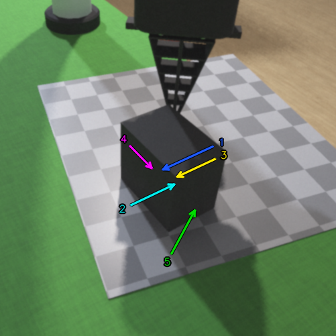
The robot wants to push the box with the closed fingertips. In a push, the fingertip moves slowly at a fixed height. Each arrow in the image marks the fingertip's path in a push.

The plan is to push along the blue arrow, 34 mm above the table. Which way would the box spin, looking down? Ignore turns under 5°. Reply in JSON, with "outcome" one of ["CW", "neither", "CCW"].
{"outcome": "neither"}
